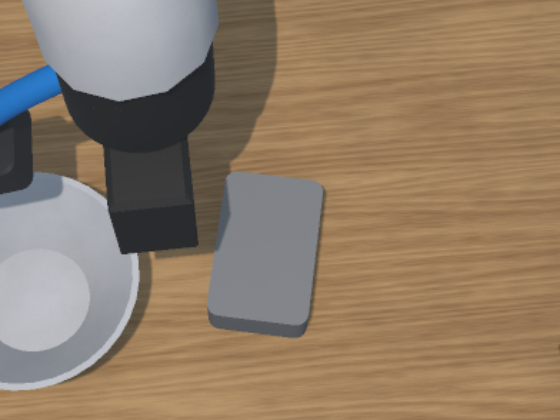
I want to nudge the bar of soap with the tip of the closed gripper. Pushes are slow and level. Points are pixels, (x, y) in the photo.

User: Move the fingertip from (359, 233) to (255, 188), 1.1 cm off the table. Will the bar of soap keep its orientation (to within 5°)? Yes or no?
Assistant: No

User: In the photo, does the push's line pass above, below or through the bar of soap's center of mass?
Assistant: Above it

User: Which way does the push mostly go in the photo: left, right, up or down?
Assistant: left
